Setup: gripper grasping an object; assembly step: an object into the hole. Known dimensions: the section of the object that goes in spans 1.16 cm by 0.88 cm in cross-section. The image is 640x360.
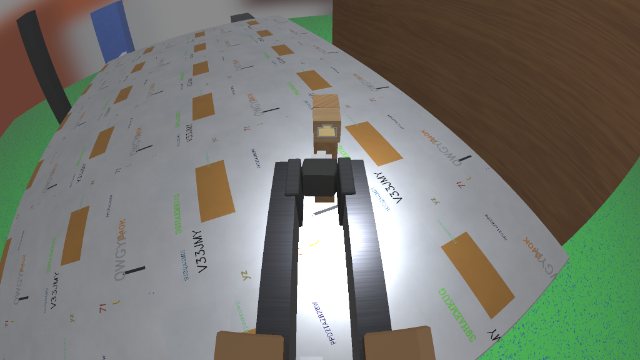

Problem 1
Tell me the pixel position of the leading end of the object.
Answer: [321, 159]
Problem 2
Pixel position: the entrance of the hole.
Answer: [327, 132]
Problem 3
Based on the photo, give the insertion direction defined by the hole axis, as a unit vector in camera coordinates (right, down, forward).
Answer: [-0.02, -0.73, 0.69]
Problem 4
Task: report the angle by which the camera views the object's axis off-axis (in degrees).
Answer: 21°
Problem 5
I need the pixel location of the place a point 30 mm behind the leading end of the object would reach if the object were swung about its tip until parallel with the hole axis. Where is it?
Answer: [323, 200]
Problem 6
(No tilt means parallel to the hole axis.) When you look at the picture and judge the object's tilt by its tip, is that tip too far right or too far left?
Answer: The tip is too far right.
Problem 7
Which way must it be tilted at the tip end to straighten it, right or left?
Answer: left
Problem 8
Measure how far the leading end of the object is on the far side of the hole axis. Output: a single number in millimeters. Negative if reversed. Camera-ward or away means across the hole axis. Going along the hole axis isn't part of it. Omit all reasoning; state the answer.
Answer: -11
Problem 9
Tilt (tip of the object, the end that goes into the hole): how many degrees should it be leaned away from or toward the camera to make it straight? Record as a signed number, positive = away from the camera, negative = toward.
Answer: -22°
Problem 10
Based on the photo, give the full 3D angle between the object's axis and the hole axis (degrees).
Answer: 22°
